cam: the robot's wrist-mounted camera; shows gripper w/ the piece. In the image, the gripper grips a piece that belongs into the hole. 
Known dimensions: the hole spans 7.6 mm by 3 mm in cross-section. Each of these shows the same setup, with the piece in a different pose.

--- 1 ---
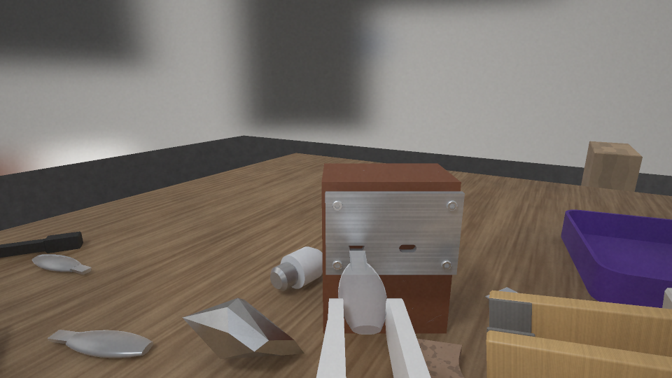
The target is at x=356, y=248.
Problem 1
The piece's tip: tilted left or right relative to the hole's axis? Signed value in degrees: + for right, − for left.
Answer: 0

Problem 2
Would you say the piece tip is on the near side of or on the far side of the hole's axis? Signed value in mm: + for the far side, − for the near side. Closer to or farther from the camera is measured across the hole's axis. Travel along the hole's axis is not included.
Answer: 0.0

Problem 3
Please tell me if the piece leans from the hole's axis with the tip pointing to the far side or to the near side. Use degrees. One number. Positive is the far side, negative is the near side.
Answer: 0

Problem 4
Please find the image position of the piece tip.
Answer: x=357, y=253

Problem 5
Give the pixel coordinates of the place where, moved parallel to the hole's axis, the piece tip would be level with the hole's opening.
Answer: x=356, y=248

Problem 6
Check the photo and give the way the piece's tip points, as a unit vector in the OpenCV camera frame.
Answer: [0.00, -0.28, 0.96]

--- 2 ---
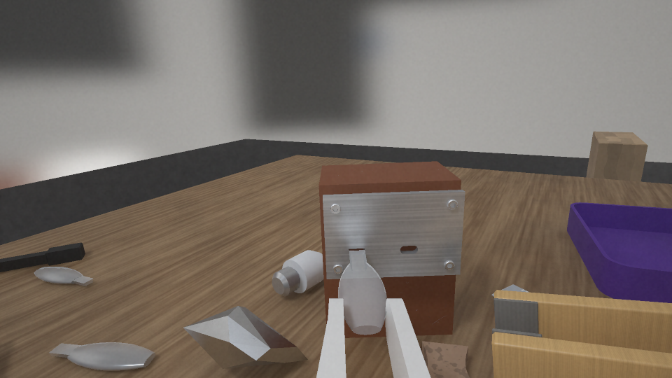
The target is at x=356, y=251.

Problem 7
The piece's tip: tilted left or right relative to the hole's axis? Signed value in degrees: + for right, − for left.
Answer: 0

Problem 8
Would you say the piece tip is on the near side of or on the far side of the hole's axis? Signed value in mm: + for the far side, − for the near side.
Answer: 0.0

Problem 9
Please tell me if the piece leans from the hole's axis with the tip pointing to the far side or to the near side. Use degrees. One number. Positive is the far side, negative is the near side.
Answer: 0

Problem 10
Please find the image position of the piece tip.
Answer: x=357, y=253

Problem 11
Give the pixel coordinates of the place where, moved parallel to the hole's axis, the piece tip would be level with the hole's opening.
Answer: x=356, y=251

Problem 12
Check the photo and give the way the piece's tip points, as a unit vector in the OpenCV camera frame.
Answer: [0.00, -0.28, 0.96]

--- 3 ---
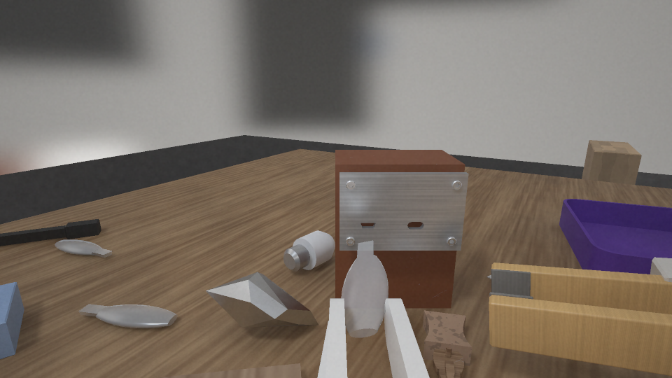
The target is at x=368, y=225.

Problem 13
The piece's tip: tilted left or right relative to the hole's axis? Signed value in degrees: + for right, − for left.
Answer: 7

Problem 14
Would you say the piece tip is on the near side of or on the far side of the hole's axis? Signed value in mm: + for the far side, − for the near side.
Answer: 0.1

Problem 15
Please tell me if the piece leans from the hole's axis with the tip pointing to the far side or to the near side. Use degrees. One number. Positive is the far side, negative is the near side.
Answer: -5

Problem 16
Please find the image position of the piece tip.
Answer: x=366, y=244

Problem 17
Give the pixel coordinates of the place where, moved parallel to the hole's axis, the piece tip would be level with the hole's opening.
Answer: x=363, y=226

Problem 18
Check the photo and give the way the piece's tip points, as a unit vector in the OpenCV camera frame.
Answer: [0.10, -0.38, 0.92]

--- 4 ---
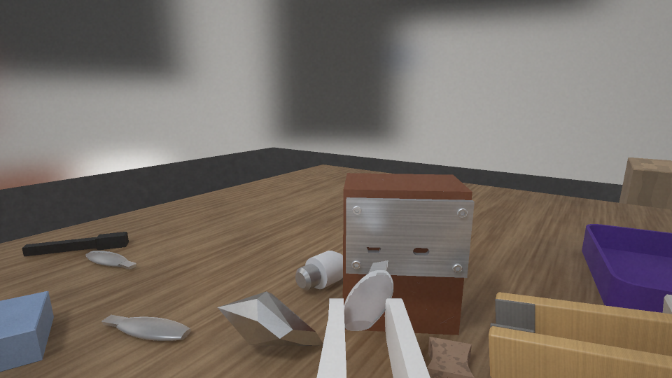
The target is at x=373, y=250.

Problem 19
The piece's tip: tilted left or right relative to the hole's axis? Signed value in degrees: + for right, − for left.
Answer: 10

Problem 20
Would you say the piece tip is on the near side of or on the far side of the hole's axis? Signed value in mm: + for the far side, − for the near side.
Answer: -2.4

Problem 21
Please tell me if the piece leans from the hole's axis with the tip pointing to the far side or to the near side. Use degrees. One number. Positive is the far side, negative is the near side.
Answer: 6

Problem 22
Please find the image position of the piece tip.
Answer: x=381, y=264

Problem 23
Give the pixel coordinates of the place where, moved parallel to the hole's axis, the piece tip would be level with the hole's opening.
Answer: x=379, y=245

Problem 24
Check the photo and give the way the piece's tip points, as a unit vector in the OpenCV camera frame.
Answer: [0.25, -0.16, 0.96]

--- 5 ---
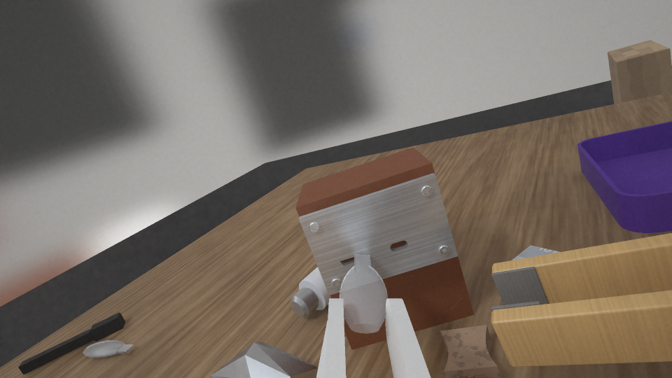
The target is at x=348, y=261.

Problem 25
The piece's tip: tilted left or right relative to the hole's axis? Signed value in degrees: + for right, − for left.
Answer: 3

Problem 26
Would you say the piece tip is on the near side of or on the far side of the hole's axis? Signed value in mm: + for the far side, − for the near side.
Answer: -1.7

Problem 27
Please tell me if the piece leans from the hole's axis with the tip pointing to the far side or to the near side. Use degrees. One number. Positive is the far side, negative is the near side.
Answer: 3

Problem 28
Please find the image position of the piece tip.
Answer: x=362, y=257

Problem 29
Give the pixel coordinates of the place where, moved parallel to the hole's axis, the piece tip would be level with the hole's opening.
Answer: x=361, y=256

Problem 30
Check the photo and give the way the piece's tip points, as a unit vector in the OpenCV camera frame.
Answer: [0.05, -0.23, 0.97]

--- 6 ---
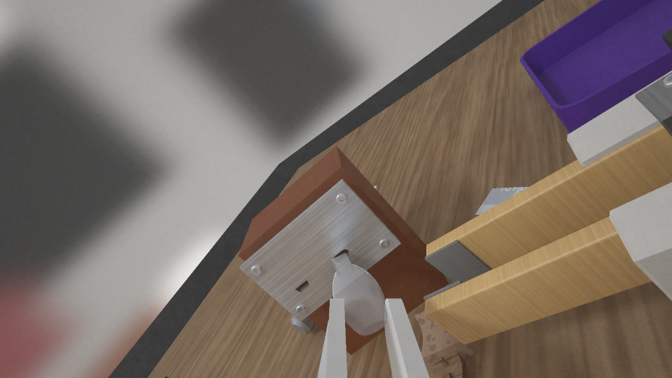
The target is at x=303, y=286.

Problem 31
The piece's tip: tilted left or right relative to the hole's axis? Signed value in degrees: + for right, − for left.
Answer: -8

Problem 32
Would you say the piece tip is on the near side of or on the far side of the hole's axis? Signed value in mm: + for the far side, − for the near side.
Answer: -15.0

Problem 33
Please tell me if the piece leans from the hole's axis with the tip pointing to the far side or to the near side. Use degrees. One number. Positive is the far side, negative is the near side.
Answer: 6

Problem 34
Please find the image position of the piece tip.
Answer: x=339, y=258

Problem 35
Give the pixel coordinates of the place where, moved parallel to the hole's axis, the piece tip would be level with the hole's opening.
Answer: x=339, y=257

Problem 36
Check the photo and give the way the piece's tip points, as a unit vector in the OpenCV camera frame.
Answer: [-0.19, -0.22, 0.96]

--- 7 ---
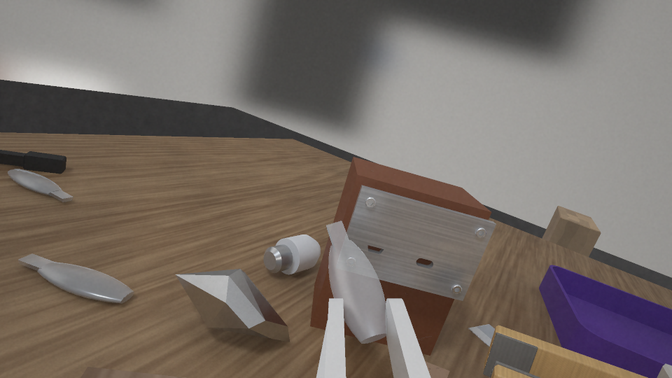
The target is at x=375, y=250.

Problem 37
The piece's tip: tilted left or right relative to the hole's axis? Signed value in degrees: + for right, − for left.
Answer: -11

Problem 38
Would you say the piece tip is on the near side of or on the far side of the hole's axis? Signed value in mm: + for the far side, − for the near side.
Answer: -16.2

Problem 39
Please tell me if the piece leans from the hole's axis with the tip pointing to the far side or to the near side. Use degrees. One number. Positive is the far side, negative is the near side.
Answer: -23

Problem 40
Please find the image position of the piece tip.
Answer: x=334, y=225

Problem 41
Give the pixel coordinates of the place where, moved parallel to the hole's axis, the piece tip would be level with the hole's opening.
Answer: x=334, y=221

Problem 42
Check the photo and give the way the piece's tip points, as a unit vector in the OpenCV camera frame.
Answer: [-0.24, -0.59, 0.77]

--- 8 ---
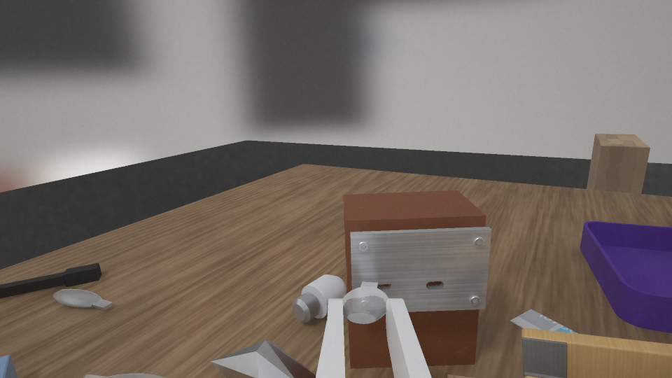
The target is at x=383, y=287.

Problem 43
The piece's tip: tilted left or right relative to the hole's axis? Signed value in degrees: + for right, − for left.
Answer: 4

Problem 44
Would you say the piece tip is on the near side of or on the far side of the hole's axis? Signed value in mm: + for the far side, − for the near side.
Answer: -3.3

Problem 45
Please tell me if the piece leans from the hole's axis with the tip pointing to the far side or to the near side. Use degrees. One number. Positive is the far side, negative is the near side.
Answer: 21

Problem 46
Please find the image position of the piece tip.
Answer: x=370, y=284

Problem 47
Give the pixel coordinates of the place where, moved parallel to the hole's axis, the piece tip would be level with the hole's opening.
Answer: x=369, y=283

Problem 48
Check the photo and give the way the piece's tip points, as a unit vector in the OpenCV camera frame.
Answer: [0.14, 0.07, 0.99]
